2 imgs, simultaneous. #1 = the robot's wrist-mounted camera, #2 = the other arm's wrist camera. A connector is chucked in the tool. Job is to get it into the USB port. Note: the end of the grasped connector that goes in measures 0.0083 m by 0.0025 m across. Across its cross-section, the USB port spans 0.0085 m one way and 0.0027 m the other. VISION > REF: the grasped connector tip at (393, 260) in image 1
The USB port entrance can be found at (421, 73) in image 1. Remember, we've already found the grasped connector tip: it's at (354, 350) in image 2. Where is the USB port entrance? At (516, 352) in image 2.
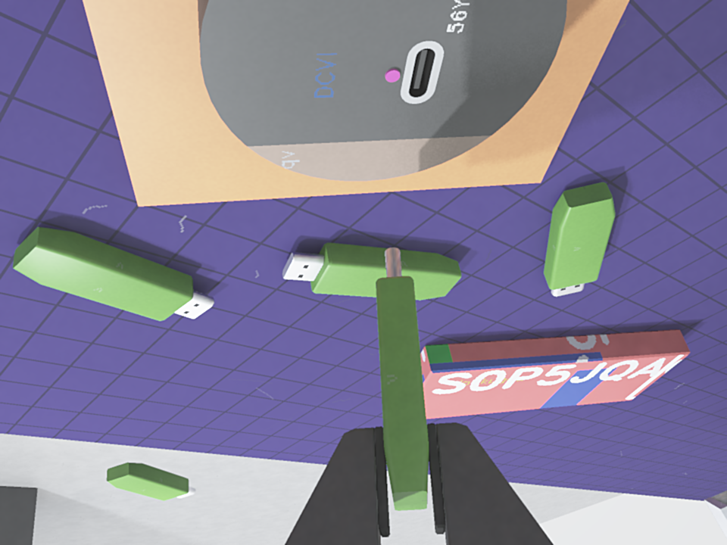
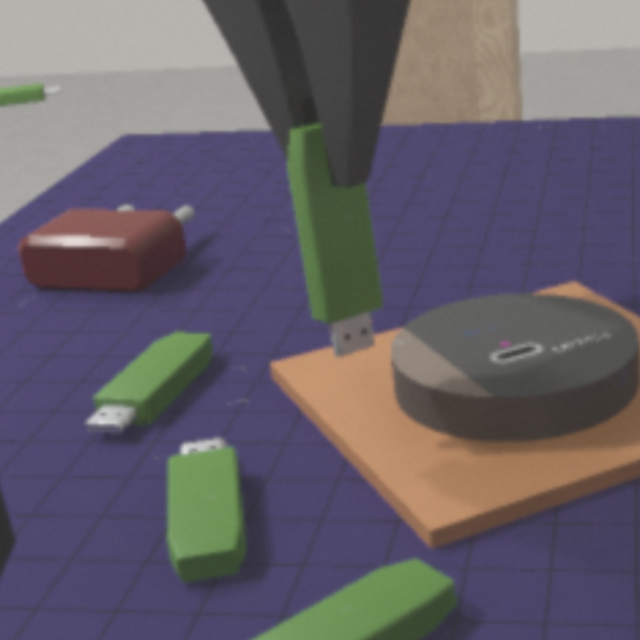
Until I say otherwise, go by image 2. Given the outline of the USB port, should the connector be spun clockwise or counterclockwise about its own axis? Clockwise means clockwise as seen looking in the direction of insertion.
clockwise

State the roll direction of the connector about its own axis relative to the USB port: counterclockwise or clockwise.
counterclockwise

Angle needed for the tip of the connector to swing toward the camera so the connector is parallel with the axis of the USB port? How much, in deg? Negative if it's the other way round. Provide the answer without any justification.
-7

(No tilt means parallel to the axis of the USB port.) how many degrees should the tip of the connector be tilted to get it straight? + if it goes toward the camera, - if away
-7°

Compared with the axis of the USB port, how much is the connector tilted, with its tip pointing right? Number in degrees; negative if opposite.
3

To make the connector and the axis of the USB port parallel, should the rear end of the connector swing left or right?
right

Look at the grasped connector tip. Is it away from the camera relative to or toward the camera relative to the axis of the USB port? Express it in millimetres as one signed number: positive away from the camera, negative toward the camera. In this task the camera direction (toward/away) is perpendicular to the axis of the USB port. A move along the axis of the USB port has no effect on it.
-13

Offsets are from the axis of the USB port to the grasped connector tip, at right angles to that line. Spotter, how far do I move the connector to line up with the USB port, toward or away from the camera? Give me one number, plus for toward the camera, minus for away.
-13 mm

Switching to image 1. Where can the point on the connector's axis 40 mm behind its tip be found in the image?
(410, 499)

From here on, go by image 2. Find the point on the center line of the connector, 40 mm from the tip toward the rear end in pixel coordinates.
(319, 127)

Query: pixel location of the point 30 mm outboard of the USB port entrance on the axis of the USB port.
(508, 203)

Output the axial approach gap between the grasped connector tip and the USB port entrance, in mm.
9 mm

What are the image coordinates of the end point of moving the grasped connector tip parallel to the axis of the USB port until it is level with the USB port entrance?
(359, 395)

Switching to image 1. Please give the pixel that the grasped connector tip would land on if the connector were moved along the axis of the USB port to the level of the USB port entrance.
(383, 219)

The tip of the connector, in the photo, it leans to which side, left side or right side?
right

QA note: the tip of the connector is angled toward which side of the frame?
Right
